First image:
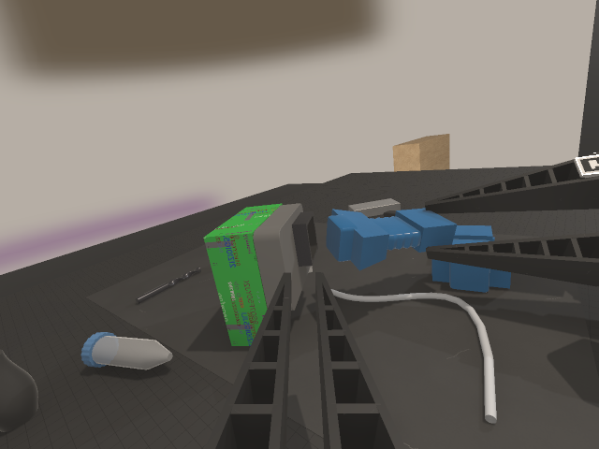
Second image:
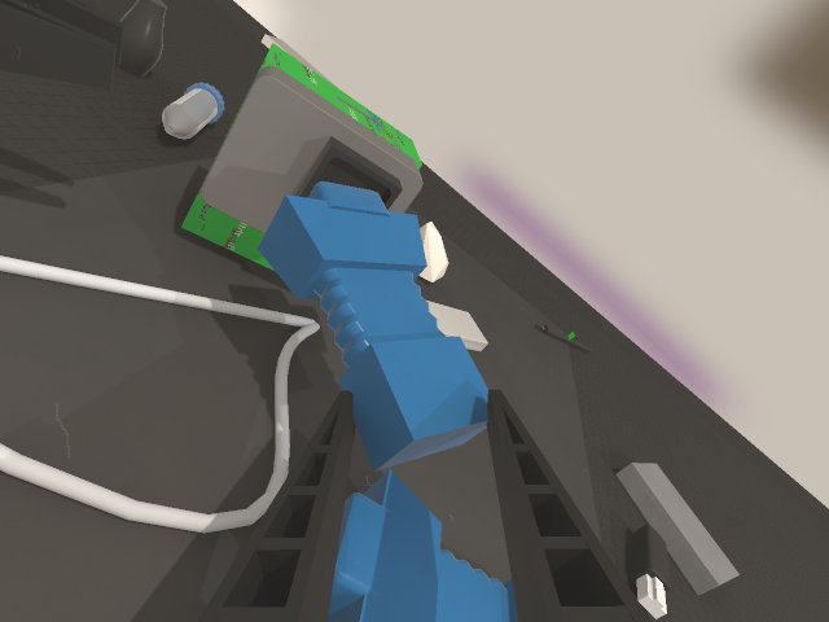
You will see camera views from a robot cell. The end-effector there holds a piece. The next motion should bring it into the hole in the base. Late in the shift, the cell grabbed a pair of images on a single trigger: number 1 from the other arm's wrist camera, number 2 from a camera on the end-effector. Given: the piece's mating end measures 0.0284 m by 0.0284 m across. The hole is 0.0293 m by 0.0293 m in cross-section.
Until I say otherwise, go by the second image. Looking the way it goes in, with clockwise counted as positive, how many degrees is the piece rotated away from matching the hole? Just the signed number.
-7.1
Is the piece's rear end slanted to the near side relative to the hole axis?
no
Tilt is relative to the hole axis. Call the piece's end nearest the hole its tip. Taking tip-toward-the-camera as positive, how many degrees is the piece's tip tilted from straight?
22.4 degrees
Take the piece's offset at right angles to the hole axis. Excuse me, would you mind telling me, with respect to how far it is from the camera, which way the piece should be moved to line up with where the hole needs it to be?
Farther from the camera
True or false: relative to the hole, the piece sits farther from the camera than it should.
False
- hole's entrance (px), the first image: [312, 237]
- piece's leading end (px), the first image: [332, 238]
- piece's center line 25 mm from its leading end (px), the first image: [361, 235]
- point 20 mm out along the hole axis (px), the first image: [337, 235]
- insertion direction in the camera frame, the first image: [-0.97, 0.08, 0.23]
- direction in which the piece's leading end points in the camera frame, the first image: [-0.96, 0.09, -0.26]
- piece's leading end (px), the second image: [333, 212]
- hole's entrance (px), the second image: [346, 201]
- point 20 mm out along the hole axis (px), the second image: [347, 223]
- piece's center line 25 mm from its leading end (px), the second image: [356, 261]
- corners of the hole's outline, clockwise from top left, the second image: [333, 154], [394, 191], [357, 243], [298, 211]
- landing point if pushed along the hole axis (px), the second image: [332, 193]
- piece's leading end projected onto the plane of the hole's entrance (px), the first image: [311, 240]
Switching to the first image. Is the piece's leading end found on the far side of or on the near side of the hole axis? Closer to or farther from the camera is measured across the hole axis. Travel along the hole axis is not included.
near side
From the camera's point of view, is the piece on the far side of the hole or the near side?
The near side
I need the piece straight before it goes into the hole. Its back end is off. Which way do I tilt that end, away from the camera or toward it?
Toward the camera.
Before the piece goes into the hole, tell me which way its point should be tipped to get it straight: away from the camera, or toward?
Away
